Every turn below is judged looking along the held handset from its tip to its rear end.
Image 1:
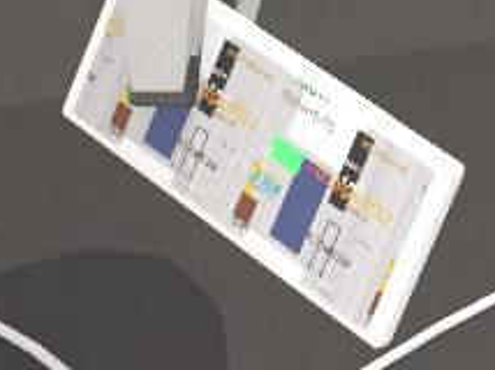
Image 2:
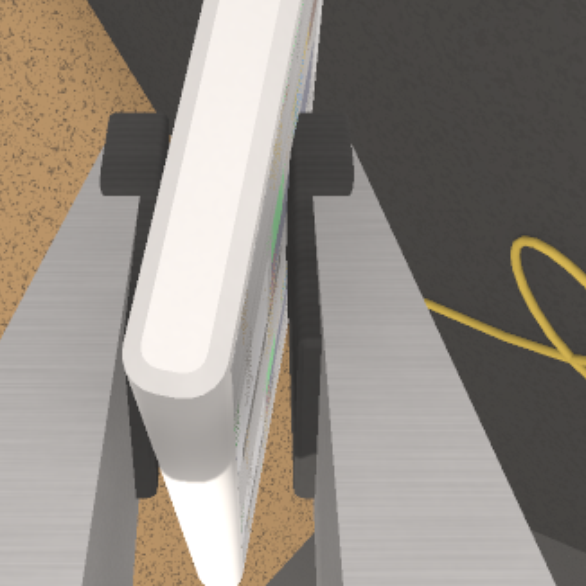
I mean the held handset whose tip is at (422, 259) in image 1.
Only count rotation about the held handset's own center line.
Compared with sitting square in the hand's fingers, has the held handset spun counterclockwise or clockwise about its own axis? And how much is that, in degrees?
Counterclockwise, 10.5°
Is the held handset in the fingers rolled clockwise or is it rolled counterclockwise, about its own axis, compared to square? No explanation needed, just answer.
Counterclockwise
